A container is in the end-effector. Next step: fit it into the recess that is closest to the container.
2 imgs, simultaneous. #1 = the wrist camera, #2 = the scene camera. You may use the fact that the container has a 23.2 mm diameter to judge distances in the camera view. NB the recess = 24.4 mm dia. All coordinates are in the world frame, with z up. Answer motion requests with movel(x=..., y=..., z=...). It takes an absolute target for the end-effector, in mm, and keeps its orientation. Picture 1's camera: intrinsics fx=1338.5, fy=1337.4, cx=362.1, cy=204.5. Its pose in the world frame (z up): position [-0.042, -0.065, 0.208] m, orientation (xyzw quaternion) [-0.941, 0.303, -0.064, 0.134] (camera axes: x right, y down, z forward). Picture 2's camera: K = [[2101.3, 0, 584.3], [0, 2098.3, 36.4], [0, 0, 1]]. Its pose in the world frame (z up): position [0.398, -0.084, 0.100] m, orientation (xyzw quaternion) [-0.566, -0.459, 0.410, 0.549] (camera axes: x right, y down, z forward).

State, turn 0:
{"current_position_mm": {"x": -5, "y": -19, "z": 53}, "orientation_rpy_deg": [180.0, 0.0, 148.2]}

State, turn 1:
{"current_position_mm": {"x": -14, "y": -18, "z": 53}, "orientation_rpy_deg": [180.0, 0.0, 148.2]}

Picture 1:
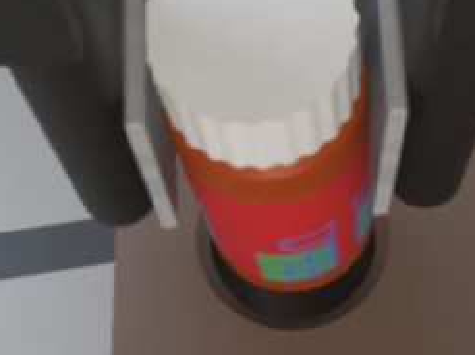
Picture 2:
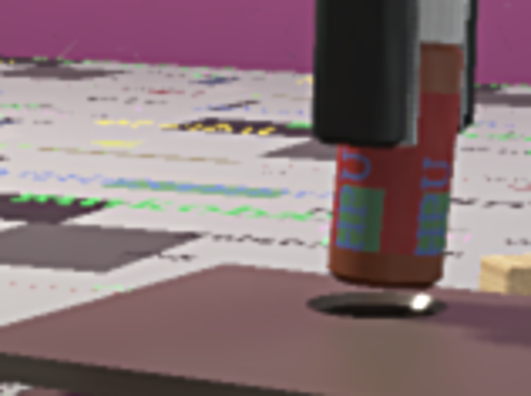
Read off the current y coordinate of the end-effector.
-18 mm
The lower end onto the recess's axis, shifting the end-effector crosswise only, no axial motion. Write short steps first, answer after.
Now at {"x": -14, "y": -18, "z": 53}
Move by {"x": -1, "y": -1, "z": 0}
x: -14 - 1 = -15
y: -18 - 1 = -19
z: 53 + 0 = 53
Answer: movel(x=-15, y=-19, z=53)
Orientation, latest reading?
[180.0, 0.0, 148.2]
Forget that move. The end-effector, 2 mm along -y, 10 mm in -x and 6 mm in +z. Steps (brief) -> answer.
Now at {"x": -14, "y": -18, "z": 53}
Move by {"x": -10, "y": -2, "z": 6}
x: -14 - 10 = -24
y: -18 - 2 = -20
z: 53 + 6 = 59
Answer: movel(x=-24, y=-20, z=59)
